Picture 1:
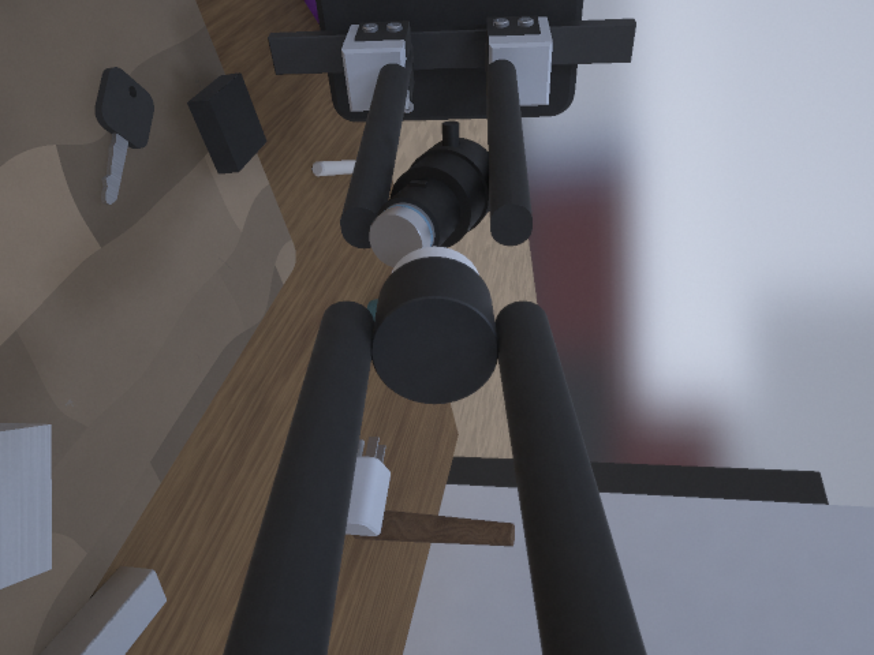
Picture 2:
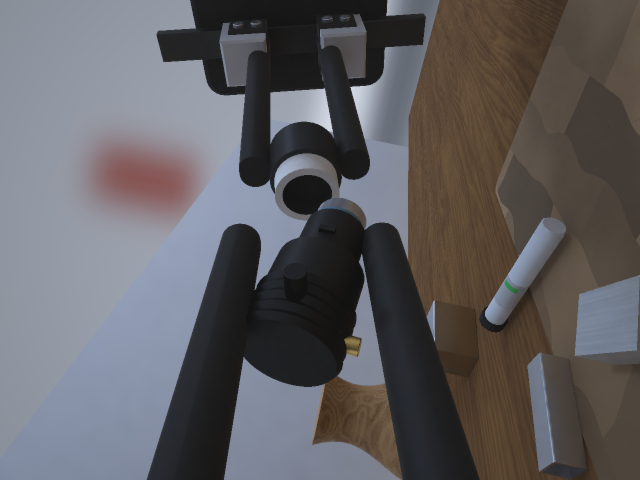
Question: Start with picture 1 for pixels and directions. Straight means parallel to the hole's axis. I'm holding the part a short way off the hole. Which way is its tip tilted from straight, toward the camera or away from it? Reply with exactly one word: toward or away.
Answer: away
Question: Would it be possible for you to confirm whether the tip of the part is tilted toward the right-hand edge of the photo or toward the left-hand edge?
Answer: It is tilted toward the left-hand edge.
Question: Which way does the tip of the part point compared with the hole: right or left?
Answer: Left
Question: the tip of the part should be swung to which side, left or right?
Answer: right
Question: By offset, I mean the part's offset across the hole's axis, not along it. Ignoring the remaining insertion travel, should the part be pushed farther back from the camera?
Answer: Yes.
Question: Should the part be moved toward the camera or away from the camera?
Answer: away from the camera
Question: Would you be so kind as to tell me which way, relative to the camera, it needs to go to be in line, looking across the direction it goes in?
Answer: Away from the camera
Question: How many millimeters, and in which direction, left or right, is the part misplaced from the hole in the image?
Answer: 8.9 mm, left
